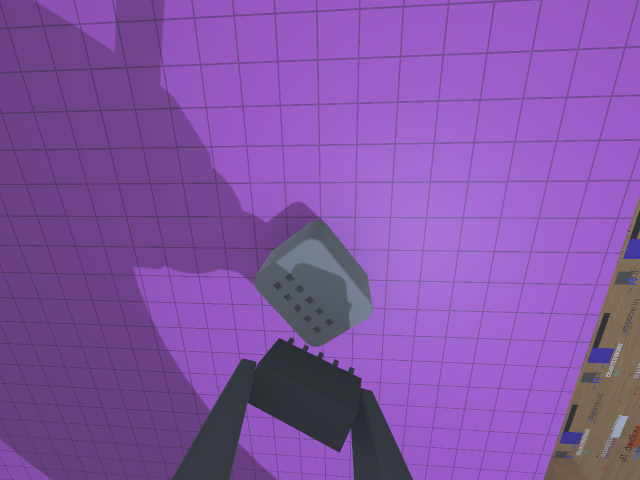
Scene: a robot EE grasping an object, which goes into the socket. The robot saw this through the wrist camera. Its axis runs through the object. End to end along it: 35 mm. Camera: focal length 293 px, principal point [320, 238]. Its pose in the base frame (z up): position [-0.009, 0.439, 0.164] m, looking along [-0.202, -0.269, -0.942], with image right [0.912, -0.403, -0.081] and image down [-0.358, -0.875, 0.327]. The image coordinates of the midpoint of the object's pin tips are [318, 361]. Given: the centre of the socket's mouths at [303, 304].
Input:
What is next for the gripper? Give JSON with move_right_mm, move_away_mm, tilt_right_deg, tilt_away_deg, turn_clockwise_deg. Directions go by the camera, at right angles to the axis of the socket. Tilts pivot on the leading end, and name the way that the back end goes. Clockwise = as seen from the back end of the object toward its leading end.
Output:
{"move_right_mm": -12.2, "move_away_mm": -21.0, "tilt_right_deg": 10, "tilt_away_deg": 12, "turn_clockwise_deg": 32}

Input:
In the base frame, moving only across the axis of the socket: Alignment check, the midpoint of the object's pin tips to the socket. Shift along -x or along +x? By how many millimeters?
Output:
1.2 mm +x

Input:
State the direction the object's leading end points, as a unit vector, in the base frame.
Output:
[0.03, -0.27, -0.96]

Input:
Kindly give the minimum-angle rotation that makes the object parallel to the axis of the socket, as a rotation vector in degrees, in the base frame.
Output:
[15, 2, 0]

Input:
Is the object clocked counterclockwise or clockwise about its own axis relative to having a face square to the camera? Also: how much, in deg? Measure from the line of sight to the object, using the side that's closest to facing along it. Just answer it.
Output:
1.0° counterclockwise

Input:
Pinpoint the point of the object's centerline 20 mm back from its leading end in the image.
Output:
[307, 385]

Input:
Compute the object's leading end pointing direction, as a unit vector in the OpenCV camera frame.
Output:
[0.21, -0.09, 0.97]

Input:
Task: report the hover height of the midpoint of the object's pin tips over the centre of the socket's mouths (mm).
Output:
14.5

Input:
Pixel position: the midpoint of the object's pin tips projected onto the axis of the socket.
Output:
[299, 321]

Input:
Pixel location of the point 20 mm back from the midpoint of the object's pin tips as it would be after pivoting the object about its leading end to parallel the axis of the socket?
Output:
[313, 395]

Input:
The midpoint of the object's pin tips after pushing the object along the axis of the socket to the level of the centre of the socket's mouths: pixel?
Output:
[320, 342]

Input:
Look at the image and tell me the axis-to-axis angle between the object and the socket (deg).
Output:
15.5
